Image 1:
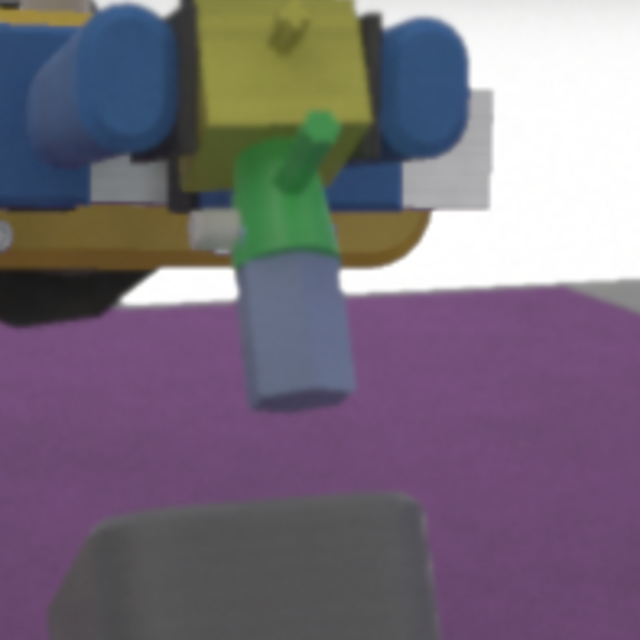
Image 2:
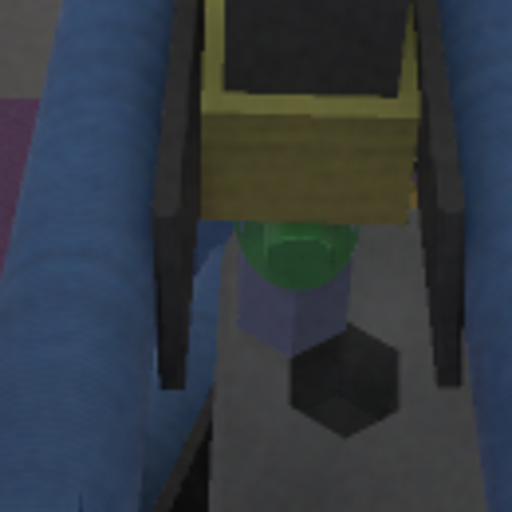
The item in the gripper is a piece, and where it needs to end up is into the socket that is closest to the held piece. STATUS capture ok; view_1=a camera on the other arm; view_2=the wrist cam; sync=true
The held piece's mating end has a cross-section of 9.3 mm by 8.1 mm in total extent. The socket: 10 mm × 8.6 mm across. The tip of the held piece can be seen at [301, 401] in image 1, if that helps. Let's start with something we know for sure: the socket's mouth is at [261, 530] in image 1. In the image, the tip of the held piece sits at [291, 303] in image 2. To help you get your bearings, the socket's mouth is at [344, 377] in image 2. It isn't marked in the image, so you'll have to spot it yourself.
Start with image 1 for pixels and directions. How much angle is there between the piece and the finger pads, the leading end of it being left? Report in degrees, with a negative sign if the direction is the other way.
-3
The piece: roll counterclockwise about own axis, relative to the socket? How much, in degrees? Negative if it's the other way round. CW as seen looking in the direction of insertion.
+1
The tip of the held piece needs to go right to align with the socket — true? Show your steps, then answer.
Leading end at [301, 401], socket at [261, 530]
Gap along the axis ≈ 10.4 mm
Pushed straight in, it lands at [316, 526]
Its miss has a component of 55.3 px right
Scale that way ≈ 12.49 px/mm
Offset = 55.3 / 12.49 = 4.4 mm
Final answer: No
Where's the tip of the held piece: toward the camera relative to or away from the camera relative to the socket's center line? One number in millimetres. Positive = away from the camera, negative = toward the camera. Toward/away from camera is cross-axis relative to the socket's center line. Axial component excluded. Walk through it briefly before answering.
Image 1: leading end at [301, 401], socket at [261, 530]
Image 2: leading end at [291, 303], socket at [344, 377]
Let g be the gap along the axis, d the offset away from image 1's camera, and s the offset to the right in image 1
s ≈ 4.4 mm
In image 1 it looks 10.1 mm out along the axis: 0.99 g - 0.14 d = 10.1
In image 2 it looks 4.7 mm out along the axis: 0.5 g - 0.86 d + 0.11 s = 4.7
Solving: g = 10.4 mm, d = 1.1 mm
Final answer: +1.1
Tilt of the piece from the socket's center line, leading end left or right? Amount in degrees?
0°
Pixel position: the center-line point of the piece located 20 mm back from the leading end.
[274, 172]
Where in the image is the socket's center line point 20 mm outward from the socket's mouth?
[235, 290]
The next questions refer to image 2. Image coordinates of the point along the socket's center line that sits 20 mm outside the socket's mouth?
[359, 227]
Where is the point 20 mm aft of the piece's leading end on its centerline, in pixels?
[302, 141]
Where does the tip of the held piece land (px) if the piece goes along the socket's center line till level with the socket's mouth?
[286, 377]
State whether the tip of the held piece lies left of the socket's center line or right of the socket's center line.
Left
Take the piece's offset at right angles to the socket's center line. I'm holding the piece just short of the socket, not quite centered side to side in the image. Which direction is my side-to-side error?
Leftward.
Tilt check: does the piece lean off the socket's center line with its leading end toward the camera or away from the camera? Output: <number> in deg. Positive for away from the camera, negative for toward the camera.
+1
